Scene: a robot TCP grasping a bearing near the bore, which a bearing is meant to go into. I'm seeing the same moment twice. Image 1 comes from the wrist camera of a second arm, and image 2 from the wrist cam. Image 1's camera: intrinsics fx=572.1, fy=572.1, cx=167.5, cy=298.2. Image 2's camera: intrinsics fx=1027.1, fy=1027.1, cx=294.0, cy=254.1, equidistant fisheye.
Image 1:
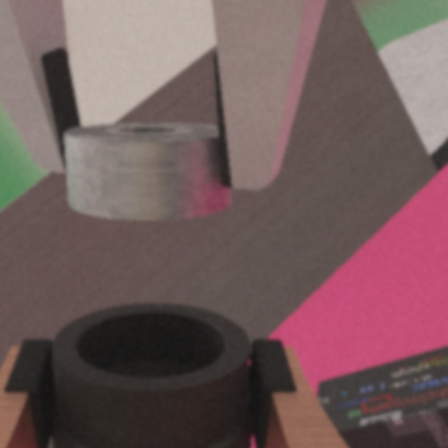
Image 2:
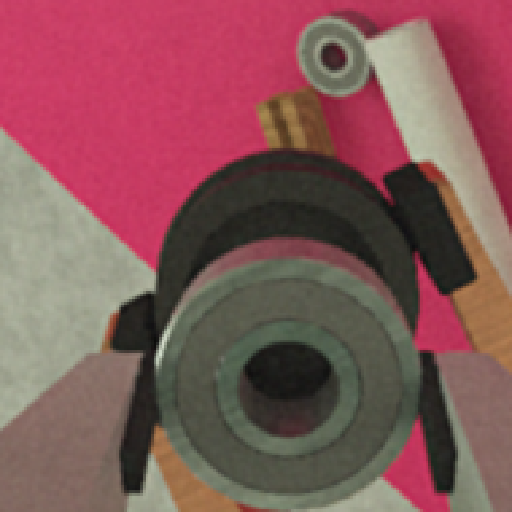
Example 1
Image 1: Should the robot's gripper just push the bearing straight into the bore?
Yes. It's lined up and straight, so guide it straight in.
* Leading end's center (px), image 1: (150, 200)
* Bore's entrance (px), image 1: (151, 339)
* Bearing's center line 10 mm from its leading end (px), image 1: (149, 144)
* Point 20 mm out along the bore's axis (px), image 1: (150, 243)
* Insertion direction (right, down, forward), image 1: [0.00, 0.93, 0.37]
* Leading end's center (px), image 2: (288, 358)
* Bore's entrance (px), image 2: (287, 304)
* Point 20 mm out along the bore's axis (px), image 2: (287, 339)
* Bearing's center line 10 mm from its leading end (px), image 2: (288, 383)
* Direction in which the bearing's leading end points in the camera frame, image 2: [-0.01, -0.18, 0.98]
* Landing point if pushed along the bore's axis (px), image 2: (287, 305)
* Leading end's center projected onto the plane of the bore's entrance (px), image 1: (151, 340)

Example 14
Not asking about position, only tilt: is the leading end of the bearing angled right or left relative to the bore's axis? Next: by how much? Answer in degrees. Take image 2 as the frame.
0°

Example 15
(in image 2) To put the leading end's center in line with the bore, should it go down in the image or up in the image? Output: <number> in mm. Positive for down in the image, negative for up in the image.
-0.1
